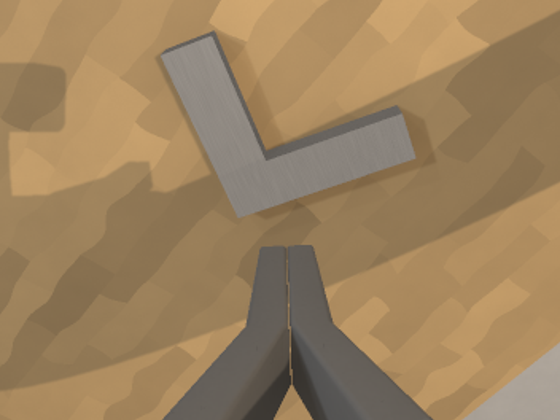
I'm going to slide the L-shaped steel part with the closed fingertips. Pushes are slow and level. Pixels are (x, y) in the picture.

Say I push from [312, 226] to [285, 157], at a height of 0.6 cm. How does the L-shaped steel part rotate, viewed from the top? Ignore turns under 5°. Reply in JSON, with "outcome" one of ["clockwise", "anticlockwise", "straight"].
{"outcome": "straight"}
